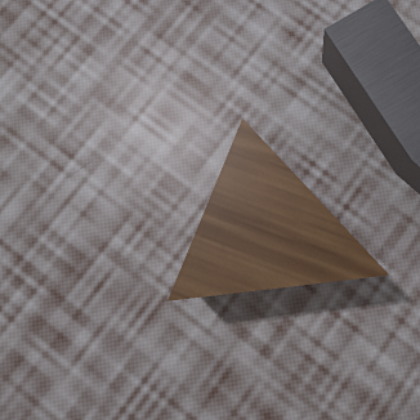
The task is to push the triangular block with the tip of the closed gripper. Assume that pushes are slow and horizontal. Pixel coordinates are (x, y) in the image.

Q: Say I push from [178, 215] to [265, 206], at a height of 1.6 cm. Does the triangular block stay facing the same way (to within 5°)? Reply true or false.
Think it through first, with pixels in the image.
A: In the image, it goes mostly right.
The center of mass is at [270, 231].
The push's line passes above the center of mass.
Pushing right, above the center of mass, turns it clockwise.
Answer: false
